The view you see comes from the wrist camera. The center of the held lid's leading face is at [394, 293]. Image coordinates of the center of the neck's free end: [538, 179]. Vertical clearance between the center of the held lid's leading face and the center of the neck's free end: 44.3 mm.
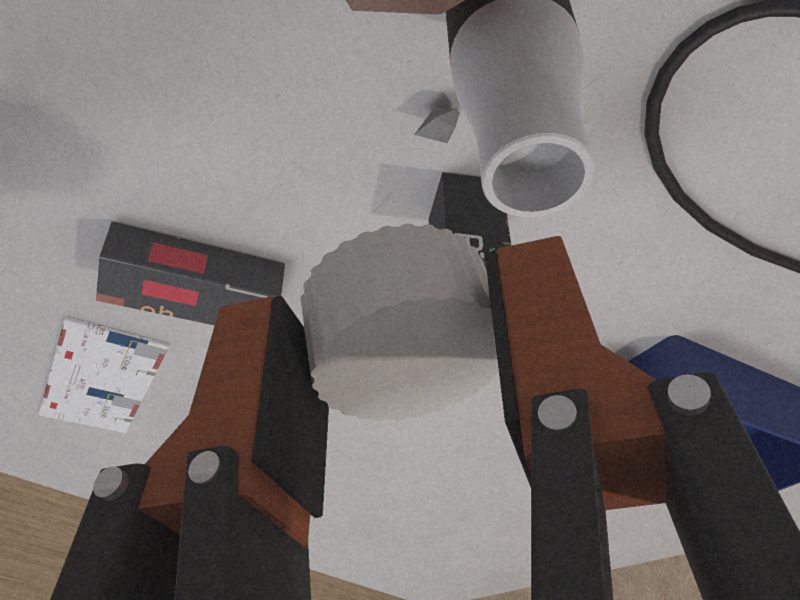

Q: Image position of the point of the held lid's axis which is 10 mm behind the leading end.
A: [405, 336]
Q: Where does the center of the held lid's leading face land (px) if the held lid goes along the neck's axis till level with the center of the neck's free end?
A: [393, 133]
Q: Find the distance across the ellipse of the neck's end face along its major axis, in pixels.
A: 110
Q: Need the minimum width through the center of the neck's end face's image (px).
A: 78
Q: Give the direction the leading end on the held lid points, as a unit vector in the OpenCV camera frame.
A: [-0.20, -0.74, 0.64]
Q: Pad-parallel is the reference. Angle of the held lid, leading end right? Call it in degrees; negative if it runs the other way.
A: -10.9
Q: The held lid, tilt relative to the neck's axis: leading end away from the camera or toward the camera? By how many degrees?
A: 1.3° away
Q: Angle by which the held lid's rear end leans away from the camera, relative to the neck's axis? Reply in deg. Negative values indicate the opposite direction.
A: -1.3
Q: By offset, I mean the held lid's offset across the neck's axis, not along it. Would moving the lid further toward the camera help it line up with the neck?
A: No
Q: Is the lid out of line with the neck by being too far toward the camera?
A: Yes
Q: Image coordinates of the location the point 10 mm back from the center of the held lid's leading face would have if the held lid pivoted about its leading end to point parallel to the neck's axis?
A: [394, 339]
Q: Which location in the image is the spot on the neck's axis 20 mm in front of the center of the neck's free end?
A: [550, 242]
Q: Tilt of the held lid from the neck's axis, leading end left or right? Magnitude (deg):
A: 11.3° left
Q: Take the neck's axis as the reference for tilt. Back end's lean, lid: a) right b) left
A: a
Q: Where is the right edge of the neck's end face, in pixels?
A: [592, 172]
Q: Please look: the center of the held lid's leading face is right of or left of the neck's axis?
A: left
